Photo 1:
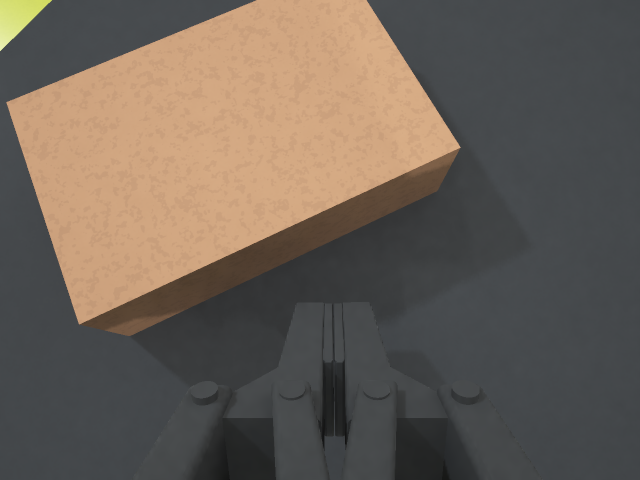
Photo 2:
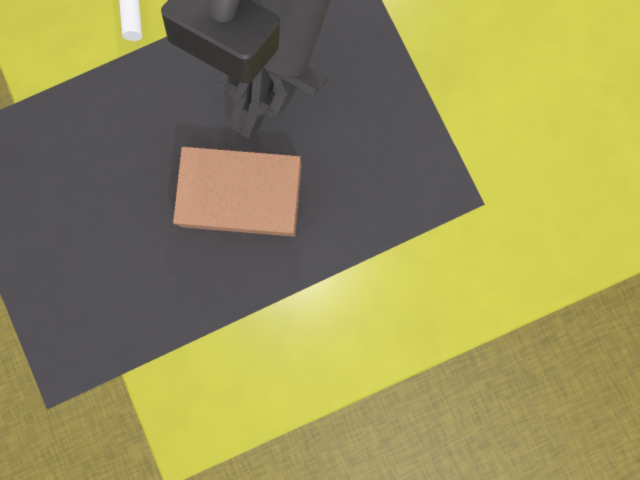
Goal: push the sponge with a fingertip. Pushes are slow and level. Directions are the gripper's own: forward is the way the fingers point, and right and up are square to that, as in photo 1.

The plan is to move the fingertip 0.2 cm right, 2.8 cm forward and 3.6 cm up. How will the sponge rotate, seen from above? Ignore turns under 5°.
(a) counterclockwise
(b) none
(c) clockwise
a

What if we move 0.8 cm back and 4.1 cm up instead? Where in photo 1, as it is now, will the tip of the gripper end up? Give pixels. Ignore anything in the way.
(331, 186)
